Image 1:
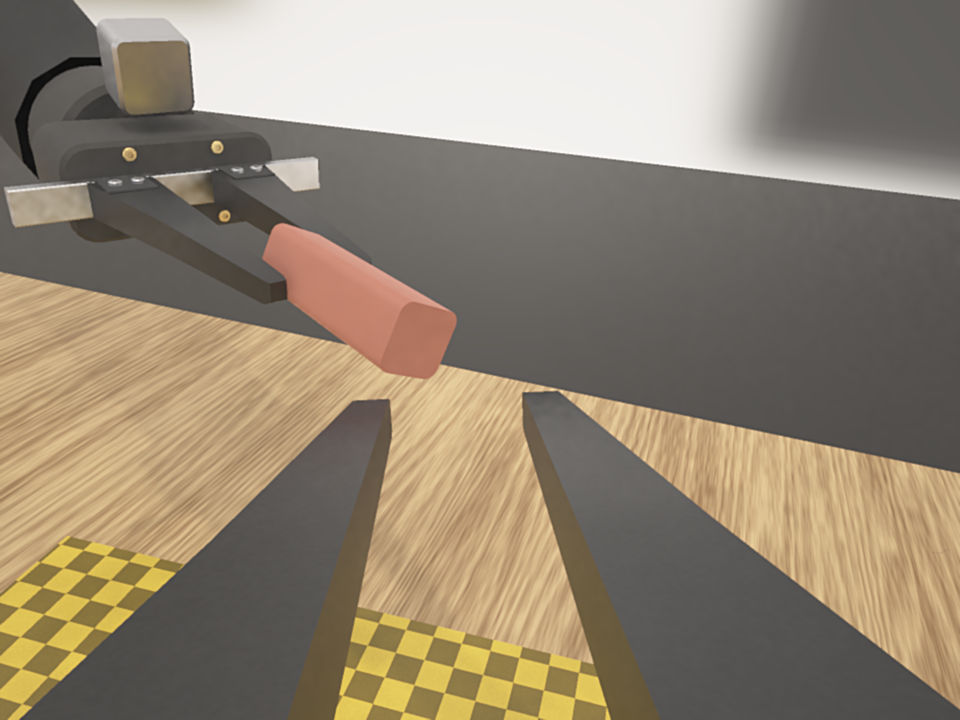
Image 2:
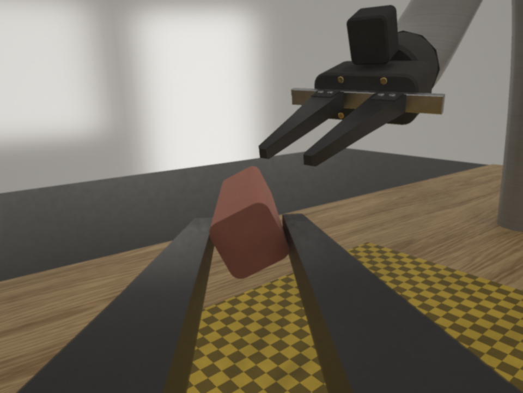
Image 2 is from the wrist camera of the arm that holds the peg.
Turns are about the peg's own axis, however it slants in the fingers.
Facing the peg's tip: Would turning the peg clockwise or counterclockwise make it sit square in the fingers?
counterclockwise
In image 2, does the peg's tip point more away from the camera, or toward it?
away
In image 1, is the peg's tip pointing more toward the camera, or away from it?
toward
